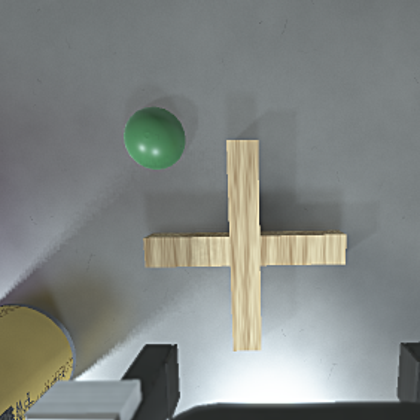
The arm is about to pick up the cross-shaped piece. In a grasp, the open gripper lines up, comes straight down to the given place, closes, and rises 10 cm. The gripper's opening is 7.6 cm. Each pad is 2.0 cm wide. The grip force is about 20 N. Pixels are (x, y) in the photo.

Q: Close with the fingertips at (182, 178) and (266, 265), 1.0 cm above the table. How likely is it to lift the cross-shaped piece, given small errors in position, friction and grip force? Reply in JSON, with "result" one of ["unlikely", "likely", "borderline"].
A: {"result": "unlikely"}
